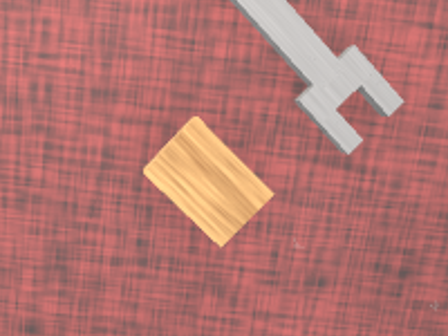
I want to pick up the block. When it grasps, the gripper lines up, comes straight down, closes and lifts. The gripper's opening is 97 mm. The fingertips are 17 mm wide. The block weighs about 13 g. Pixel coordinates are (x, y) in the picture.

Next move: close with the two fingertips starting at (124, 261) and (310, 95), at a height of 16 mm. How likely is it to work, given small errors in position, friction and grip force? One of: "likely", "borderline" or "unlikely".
borderline
